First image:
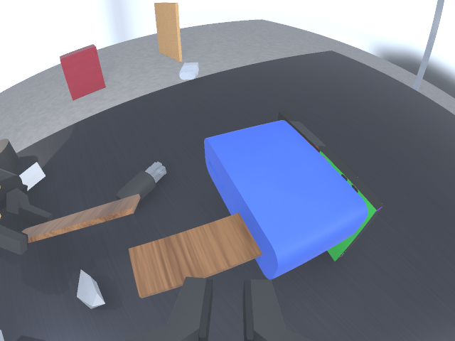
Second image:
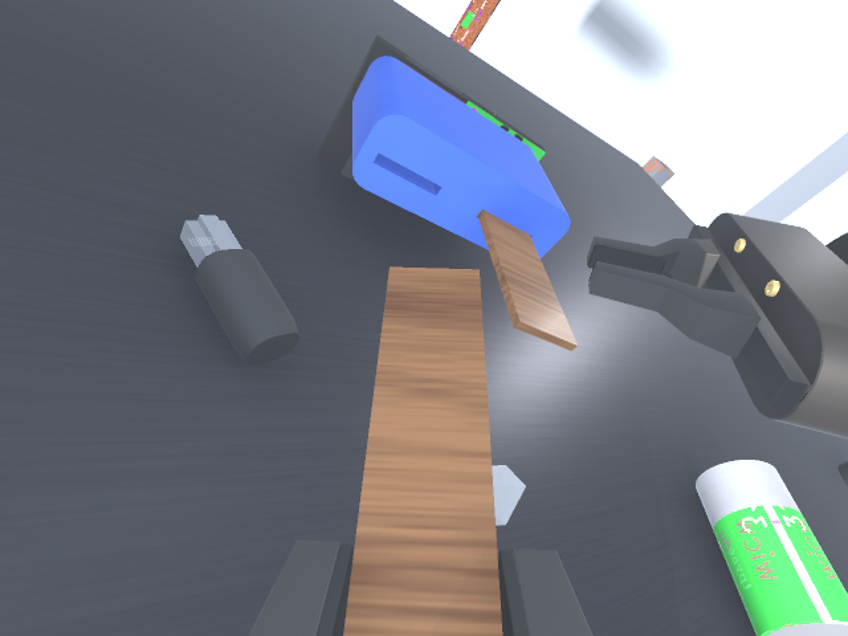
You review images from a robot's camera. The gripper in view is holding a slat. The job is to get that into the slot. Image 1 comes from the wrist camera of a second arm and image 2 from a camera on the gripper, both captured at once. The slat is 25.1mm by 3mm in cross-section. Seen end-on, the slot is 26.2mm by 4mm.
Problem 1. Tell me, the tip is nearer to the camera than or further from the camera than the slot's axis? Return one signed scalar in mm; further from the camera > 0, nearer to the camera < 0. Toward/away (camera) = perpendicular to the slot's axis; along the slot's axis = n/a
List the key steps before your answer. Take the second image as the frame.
The second image: tip at (434, 271), slot at (408, 175)
The first image: tip at (136, 202), slot at (215, 173)
Let g be the gap along the axis, d the offset away from the second image's camera, and s the offset to the right in the second image
s ≈ 2.9 mm
In the second image it looks 26.7 mm out along the axis: 0.5 g + 0.87 d - 0.01 s = 26.7
In the first image it looks 47.2 mm out along the axis: 0.97 g + 0.03 d - 0.23 s = 47.2
Solving: g = 49.3 mm, d = 2.4 mm
So: +2.4

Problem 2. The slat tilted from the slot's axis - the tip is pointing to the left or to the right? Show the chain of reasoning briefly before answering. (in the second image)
Tip at (434, 271)
50 mm back along its center line: (429, 434)
If it were straight, that would be at (462, 429)
The difference has a component of 34.2 px to the left
At about 4.78 px/mm, that's 34.2 / 4.78 = 7.2 mm
Its back end leans asin(7.2 / 50) = 8° that way, so its tip points to the right
So: right

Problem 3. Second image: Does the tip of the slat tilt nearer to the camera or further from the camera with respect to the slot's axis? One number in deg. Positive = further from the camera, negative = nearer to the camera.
-1

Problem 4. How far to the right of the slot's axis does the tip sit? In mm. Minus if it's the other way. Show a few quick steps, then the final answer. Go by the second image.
Tip at (434, 271), slot at (408, 175)
Gap along the axis ≈ 49.2 mm
Pushed straight in, it lands at (417, 180)
Its miss has a component of 8.2 px to the right
Scale that way ≈ 2.84 px/mm
Offset = 8.2 / 2.84 = 2.9 mm
So: +2.9

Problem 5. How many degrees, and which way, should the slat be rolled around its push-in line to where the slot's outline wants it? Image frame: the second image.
33° clockwise.

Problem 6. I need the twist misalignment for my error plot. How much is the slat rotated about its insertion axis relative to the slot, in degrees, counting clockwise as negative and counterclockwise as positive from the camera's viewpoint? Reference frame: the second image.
33°
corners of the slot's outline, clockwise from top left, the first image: (207, 157), (223, 186), (223, 190), (208, 162)
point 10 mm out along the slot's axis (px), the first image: (199, 178)
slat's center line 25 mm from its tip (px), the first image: (98, 214)
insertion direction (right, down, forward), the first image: [0.92, -0.28, 0.29]
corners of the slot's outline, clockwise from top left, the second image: (378, 152), (442, 187), (435, 195), (372, 162)
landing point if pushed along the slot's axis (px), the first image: (217, 177)
